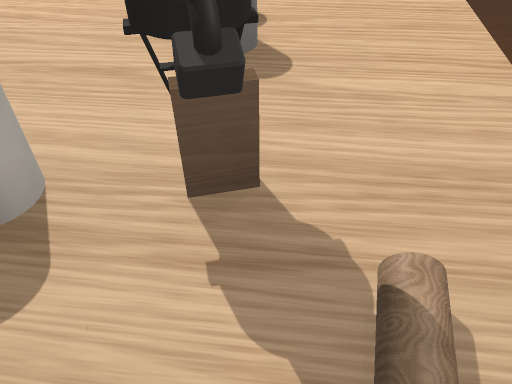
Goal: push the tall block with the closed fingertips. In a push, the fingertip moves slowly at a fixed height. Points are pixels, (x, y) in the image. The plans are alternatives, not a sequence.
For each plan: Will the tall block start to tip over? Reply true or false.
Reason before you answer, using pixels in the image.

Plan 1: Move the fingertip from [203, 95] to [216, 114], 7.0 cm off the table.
Center of mass: [218, 137]
The push is 7.0 cm up, and the edge of the base is 0.9 cm past the center of mass.
Tipping takes table friction over about 0.1, and most tables have more.
Answer: true

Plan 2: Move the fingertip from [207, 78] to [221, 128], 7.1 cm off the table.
Center of mass: [218, 137]
The push is 7.1 cm up, and the edge of the base is 0.9 cm past the center of mass.
Tipping takes table friction over about 0.1, and most tables have more.
Answer: true
